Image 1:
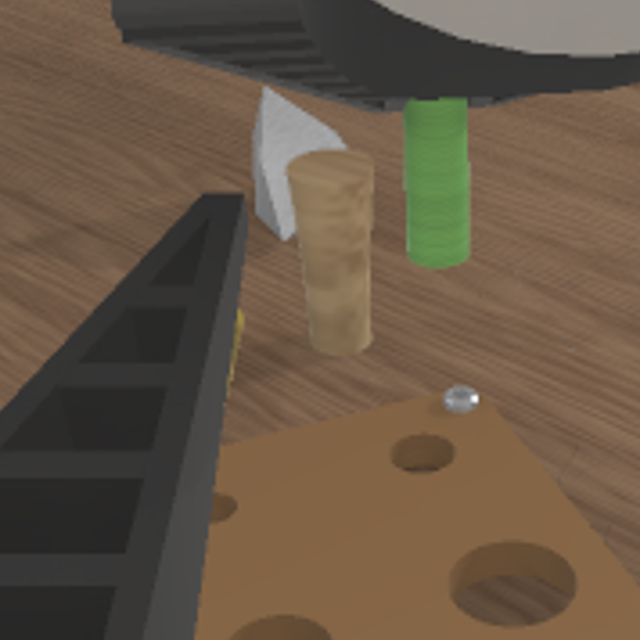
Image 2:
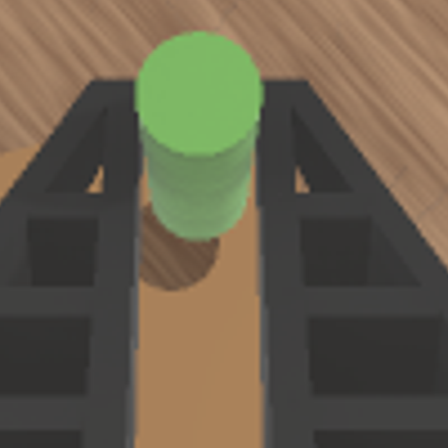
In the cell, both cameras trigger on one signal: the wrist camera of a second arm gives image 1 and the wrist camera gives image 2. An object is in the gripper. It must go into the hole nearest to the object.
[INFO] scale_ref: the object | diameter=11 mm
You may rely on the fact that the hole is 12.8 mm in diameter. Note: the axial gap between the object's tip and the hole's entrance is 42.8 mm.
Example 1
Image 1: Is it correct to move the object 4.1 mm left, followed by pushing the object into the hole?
Yes. It's already straight, so go ahead.
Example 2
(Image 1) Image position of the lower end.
[438, 253]
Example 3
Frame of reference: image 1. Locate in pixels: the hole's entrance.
[422, 453]
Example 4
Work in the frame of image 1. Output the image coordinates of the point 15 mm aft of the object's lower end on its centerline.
[436, 176]
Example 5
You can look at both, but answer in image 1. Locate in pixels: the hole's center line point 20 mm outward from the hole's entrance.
[419, 363]
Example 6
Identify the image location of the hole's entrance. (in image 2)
[171, 243]
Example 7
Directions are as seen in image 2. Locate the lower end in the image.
[198, 191]
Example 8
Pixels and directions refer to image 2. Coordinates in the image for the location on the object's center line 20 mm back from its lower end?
[198, 157]
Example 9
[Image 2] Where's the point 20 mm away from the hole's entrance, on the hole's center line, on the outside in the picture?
[167, 221]
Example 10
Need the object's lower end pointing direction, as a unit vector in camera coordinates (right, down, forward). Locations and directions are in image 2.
[0.00, 0.22, 0.98]
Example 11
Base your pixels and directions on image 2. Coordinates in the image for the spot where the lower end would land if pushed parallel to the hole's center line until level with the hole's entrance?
[201, 245]
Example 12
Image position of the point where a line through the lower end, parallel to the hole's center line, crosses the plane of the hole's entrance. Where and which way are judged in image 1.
[443, 451]
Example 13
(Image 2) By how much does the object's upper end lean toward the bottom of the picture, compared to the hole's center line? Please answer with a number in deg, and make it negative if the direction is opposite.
0
